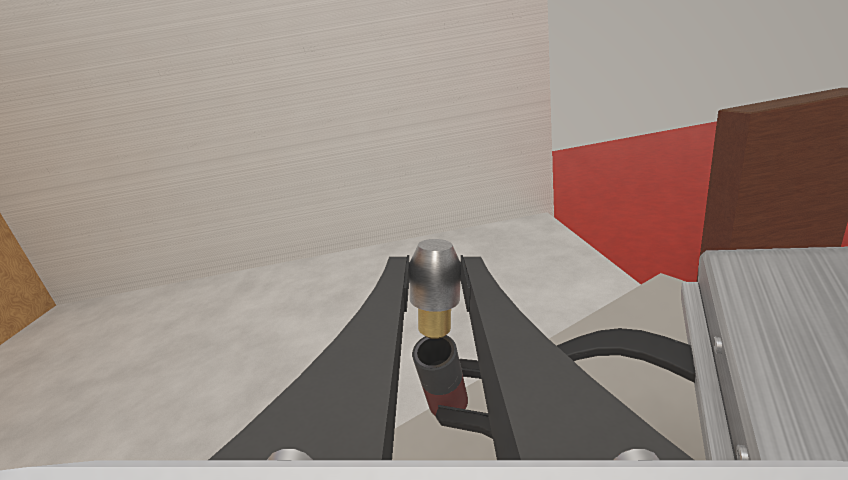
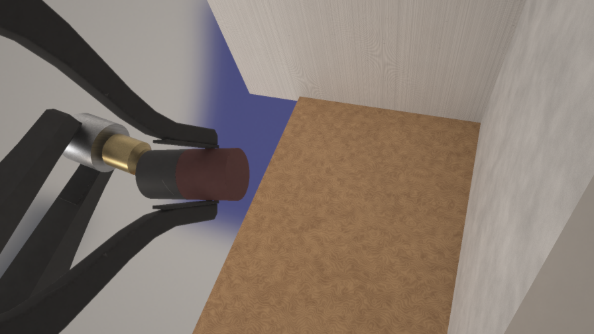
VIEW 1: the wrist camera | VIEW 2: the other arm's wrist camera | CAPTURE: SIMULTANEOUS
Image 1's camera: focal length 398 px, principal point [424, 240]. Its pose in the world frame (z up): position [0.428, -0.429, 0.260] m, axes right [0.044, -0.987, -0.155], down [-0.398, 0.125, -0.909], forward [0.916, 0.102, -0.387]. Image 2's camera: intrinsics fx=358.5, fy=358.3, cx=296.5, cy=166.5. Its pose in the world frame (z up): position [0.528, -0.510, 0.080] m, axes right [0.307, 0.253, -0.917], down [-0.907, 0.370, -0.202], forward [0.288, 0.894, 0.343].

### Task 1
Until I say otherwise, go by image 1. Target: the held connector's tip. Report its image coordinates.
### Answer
[434, 332]

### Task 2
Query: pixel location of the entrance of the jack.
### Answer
[434, 351]

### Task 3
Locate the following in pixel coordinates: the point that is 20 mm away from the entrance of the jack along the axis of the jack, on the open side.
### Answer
[423, 313]

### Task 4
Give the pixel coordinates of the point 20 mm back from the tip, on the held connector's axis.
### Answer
[434, 283]

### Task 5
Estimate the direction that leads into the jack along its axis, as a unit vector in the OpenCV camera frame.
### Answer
[0.19, 0.80, 0.57]

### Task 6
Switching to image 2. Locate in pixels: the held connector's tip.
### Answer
[144, 160]

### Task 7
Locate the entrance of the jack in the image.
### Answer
[153, 174]

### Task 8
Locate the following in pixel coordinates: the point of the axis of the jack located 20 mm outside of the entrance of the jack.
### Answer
[106, 174]

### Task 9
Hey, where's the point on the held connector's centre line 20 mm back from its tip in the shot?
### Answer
[98, 143]

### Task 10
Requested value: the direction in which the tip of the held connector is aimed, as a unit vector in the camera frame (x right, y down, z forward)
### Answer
[0.92, 0.31, -0.22]

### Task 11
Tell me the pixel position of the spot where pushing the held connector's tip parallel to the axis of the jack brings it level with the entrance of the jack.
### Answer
[155, 160]

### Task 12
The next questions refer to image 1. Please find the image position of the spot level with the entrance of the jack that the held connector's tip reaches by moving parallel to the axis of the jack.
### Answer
[436, 340]

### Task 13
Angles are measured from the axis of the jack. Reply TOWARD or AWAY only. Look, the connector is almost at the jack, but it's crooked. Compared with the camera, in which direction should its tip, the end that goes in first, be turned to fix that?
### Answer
AWAY

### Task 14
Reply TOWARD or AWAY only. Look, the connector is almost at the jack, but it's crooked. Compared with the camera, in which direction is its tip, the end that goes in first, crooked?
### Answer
TOWARD

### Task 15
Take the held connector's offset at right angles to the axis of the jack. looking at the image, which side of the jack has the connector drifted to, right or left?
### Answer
right

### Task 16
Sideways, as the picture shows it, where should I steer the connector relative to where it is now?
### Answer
Further left

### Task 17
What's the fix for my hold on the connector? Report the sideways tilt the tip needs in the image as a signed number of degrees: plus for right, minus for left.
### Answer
13.4°

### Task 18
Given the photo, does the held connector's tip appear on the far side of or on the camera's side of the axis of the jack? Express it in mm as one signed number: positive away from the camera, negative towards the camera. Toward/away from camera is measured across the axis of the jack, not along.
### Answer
4.6

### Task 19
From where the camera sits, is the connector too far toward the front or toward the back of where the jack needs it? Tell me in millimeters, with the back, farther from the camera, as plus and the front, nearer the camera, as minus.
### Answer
+4.6 mm

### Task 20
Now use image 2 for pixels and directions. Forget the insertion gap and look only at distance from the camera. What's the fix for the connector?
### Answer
Move it toward the camera.

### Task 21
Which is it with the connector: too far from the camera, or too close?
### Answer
Too far from the camera, 1.0 mm.
